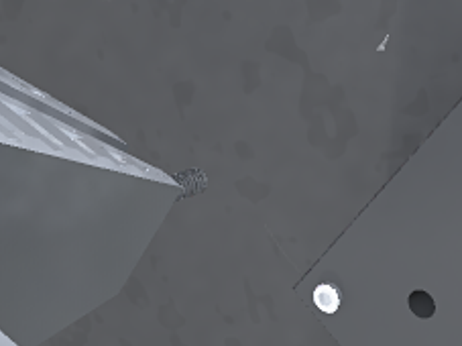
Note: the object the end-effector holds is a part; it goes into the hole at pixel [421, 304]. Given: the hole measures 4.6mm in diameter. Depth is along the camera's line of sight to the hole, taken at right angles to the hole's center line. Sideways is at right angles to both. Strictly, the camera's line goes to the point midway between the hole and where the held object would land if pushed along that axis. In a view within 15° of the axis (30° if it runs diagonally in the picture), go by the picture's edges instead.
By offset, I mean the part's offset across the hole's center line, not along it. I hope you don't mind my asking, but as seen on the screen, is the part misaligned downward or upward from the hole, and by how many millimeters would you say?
Upward, 32 mm
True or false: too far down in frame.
False
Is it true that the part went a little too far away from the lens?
Yes
